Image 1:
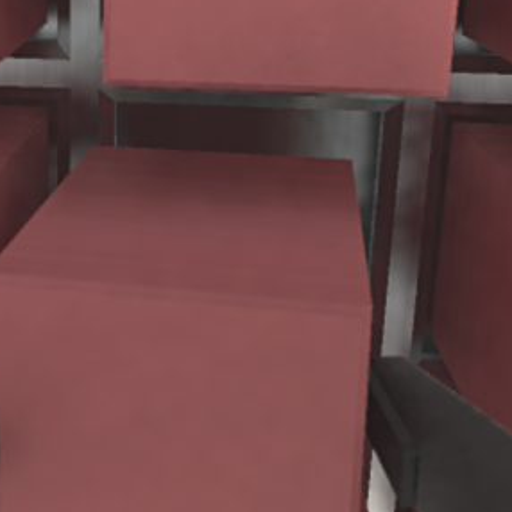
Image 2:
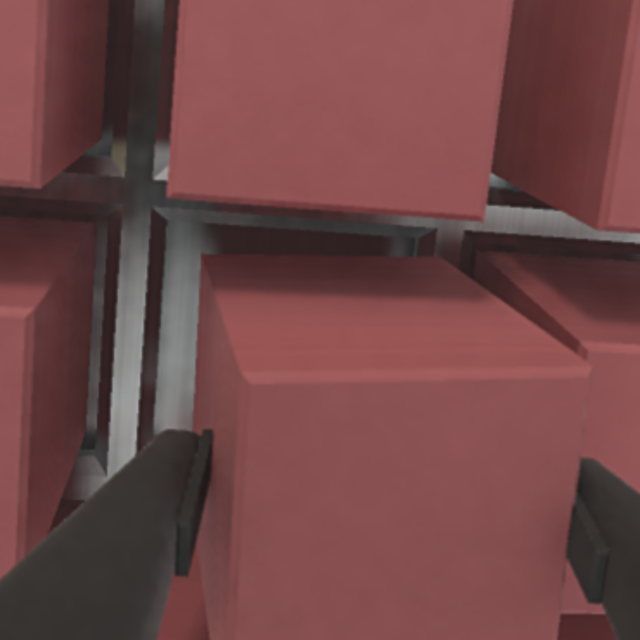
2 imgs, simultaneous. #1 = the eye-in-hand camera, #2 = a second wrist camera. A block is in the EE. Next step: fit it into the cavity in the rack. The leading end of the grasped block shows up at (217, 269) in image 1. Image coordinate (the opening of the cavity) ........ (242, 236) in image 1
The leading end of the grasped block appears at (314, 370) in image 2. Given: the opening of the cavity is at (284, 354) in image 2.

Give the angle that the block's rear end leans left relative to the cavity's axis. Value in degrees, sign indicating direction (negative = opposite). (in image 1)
7

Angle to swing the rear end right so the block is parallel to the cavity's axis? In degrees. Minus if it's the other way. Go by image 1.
7
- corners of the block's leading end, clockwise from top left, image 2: (206, 258), (432, 261), (412, 470), (195, 480)
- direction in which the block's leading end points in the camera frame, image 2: [-0.21, -0.18, 0.96]
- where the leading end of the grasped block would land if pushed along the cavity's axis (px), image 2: (309, 347)
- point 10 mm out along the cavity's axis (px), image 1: (246, 268)

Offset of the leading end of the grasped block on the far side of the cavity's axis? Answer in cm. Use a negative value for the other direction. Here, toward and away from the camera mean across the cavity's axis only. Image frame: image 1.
0.08

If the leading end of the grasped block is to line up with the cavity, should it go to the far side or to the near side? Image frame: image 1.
near side
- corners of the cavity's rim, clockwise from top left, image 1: (114, 104), (387, 115), (365, 362), (110, 346)

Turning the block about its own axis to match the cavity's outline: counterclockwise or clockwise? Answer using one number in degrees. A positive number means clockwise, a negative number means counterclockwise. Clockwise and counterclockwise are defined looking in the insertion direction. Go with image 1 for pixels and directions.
1

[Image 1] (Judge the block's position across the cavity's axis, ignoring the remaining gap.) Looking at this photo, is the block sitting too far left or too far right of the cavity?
It's sitting too far left.
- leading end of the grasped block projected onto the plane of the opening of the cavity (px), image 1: (216, 243)
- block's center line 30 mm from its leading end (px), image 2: (384, 495)
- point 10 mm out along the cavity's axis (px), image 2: (288, 384)
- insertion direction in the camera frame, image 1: [0.10, -0.22, 0.97]
